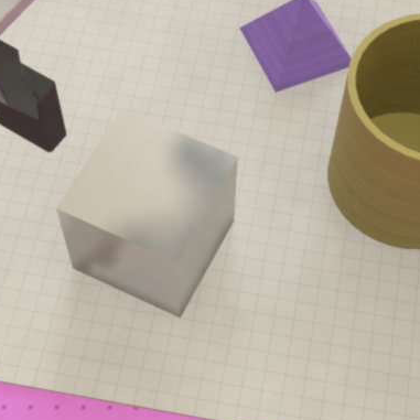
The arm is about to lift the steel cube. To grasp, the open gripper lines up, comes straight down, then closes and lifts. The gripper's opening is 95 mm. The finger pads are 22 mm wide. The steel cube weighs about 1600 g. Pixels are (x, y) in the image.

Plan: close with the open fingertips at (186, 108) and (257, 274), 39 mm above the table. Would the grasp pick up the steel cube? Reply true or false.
false
